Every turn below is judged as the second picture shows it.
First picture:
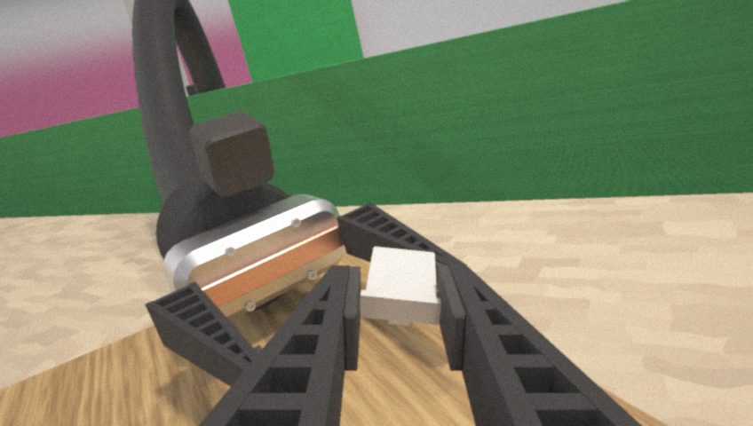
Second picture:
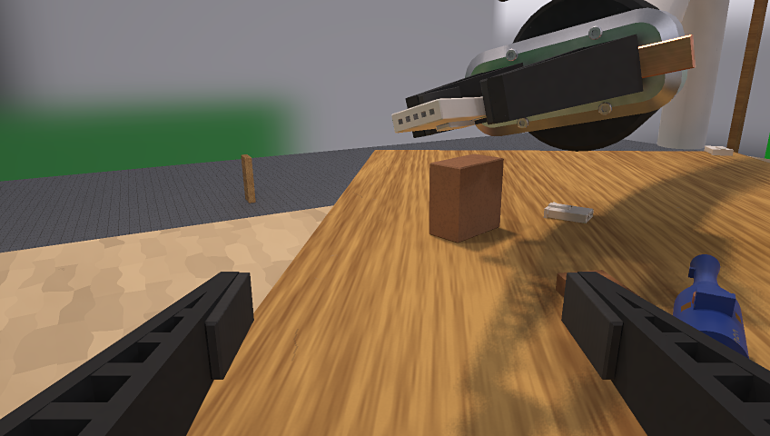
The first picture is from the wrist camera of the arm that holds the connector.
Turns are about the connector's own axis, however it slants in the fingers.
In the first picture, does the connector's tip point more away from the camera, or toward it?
away
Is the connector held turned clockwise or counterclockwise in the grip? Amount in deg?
counterclockwise, 4°
